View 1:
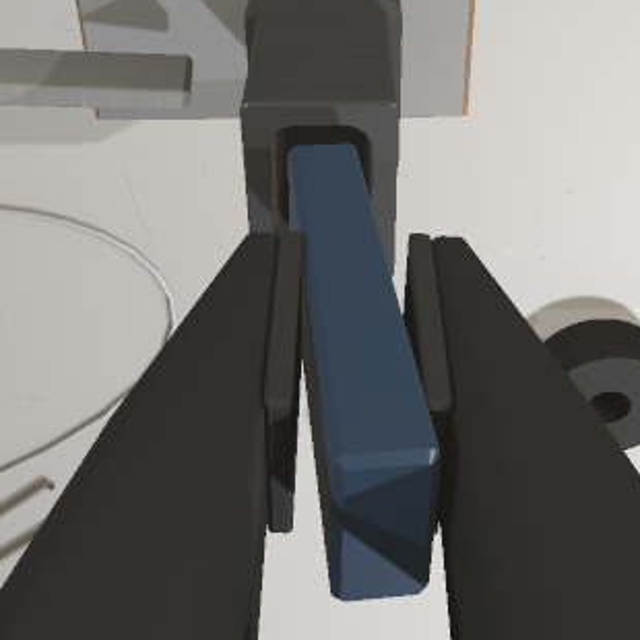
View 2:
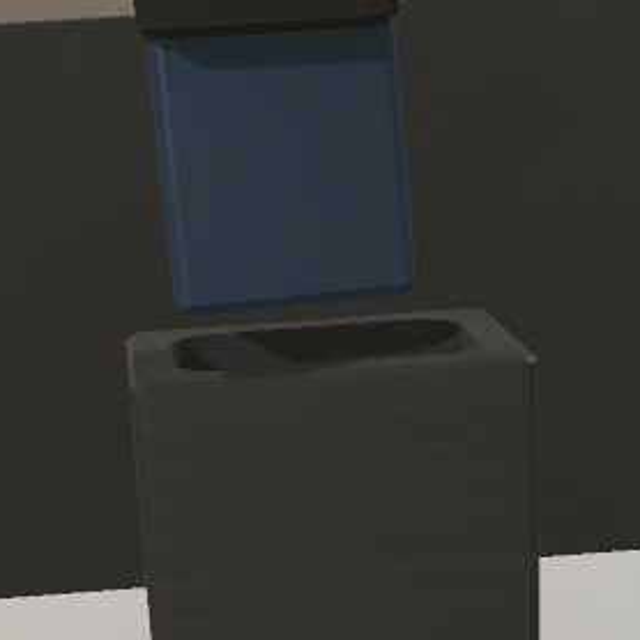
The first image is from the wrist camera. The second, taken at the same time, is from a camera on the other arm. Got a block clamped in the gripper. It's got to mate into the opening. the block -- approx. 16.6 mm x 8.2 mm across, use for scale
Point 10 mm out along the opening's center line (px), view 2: (314, 200)
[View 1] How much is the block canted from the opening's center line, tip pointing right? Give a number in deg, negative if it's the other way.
-7
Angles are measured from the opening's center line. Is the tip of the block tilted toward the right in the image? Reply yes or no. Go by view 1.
no
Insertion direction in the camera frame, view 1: [0.01, -0.51, 0.86]
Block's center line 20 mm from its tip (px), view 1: (341, 304)
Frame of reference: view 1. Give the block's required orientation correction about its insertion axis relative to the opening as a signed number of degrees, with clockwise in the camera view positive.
-2°
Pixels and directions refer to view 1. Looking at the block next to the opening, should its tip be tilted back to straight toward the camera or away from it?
Its tip should be tilted back toward the camera.
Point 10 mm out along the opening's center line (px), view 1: (319, 247)
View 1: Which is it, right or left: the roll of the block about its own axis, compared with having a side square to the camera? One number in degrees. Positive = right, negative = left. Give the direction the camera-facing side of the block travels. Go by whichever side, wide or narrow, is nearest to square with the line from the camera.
9
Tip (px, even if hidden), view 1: (321, 200)
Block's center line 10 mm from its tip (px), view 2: (280, 157)
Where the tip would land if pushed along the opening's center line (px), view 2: (296, 345)
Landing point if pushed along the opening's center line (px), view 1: (322, 187)
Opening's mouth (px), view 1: (321, 198)
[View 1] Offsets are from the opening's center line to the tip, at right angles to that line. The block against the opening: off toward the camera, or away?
toward the camera
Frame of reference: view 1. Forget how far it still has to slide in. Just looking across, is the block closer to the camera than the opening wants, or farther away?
closer
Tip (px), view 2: (294, 303)
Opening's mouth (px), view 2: (321, 343)
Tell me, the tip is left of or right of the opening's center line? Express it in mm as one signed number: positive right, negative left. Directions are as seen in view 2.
-1.7
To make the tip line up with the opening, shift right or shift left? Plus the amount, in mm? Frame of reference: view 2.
1.7 mm right
